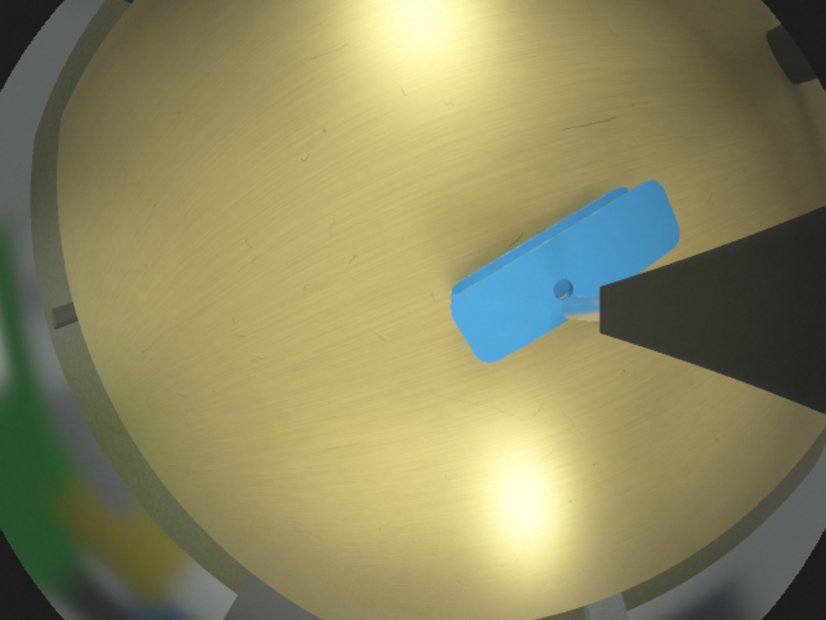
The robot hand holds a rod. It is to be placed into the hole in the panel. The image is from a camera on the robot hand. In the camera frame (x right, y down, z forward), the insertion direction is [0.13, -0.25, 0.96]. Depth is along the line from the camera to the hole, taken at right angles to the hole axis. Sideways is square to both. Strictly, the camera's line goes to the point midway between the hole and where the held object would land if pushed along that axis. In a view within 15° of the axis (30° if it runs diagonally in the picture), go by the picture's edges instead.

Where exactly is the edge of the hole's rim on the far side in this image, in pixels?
x=571, y=295
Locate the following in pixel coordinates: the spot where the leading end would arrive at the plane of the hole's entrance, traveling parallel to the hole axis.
x=562, y=303
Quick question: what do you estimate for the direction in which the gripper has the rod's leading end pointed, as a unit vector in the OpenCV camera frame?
[0.00, 0.00, 1.00]
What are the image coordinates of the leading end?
x=570, y=308
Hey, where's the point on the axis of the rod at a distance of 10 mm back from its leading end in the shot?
x=583, y=308
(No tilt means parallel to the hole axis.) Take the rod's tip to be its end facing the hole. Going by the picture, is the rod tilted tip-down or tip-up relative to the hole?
tip-down
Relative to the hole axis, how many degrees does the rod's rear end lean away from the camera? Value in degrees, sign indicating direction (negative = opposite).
0
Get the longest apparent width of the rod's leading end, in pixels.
19 px
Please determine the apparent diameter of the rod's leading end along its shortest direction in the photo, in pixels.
15 px
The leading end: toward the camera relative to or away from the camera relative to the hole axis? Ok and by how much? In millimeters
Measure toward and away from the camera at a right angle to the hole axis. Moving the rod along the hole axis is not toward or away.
away, 2.6 mm
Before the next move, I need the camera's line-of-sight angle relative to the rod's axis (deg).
31°
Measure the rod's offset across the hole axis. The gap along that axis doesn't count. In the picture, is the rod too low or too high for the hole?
It's too low in the picture.
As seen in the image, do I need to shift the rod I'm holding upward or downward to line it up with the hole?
upward
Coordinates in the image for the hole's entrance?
x=563, y=290
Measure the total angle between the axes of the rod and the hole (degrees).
16°
